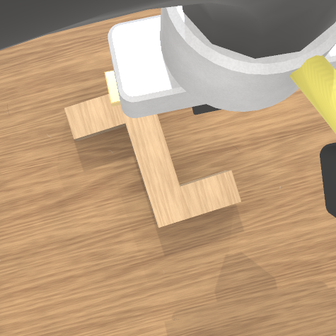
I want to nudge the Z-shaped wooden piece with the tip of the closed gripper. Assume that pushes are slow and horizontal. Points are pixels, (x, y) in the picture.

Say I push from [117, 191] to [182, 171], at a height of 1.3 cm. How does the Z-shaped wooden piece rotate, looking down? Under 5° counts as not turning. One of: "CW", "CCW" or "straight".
CCW
